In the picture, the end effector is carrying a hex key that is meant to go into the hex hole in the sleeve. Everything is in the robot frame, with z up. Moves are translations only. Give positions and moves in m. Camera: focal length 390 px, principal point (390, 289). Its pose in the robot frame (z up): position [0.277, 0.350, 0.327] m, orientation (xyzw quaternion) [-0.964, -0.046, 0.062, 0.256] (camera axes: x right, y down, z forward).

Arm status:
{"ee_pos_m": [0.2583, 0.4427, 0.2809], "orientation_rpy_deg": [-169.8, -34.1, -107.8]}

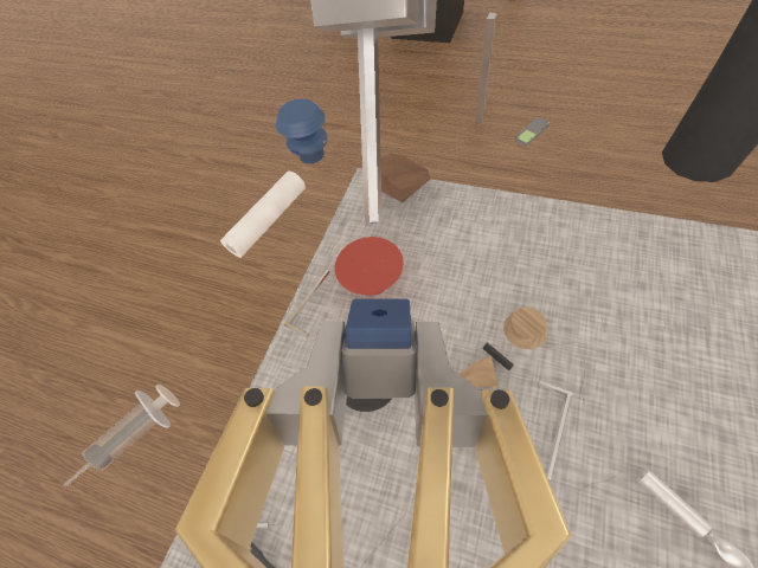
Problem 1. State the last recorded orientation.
[-169.8, -34.1, -107.8]
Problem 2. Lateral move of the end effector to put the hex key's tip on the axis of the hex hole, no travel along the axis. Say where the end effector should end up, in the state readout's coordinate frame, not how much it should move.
[0.2595, 0.4428, 0.2808]
